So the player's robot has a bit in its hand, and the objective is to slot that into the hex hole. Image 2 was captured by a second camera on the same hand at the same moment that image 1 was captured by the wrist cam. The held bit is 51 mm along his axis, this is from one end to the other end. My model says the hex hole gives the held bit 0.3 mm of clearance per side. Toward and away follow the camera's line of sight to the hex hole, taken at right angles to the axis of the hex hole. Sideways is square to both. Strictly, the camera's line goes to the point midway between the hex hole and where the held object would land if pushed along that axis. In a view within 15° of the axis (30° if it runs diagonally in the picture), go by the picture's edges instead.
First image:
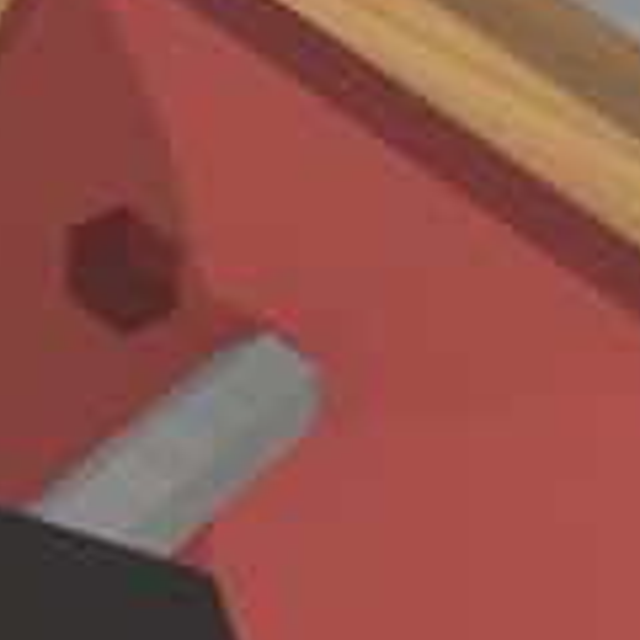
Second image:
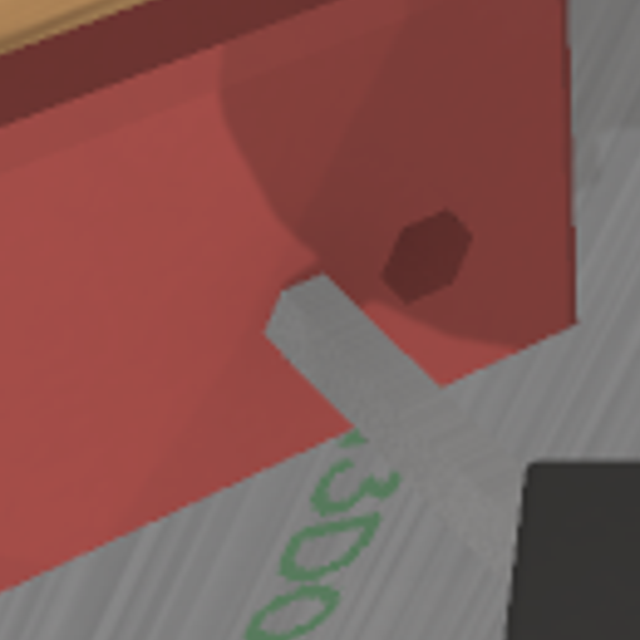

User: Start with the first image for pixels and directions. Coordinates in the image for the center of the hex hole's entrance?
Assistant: (123, 271)
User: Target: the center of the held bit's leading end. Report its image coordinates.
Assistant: (270, 384)
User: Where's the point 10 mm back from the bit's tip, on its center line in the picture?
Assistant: (135, 500)
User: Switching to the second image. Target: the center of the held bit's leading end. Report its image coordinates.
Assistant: (302, 314)
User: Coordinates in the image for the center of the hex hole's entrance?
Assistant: (427, 256)
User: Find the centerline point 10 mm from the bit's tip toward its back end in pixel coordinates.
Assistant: (423, 435)
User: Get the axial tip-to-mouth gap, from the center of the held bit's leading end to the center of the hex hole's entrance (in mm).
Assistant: 0.2
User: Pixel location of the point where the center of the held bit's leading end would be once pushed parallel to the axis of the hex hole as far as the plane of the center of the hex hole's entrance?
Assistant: (300, 311)
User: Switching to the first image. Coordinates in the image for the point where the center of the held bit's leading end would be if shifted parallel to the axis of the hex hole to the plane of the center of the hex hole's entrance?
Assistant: (273, 382)
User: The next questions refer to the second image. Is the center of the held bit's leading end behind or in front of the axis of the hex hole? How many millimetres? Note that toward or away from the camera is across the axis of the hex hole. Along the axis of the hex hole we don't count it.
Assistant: 3.2 mm in front
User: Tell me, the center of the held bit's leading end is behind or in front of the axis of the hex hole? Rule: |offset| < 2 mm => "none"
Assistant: in front
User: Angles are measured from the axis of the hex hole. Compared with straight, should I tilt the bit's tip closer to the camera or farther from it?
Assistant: Closer to the camera.
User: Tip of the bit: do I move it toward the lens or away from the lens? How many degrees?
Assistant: Toward the lens, 2.9°
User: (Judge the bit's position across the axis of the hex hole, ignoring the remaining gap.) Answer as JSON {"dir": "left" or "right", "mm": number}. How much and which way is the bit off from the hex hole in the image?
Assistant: {"dir": "left", "mm": 5.3}
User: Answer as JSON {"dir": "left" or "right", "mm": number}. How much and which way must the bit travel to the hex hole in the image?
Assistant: {"dir": "right", "mm": 5.3}
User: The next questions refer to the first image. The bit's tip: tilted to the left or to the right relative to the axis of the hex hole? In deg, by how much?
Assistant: 1.2 degrees right
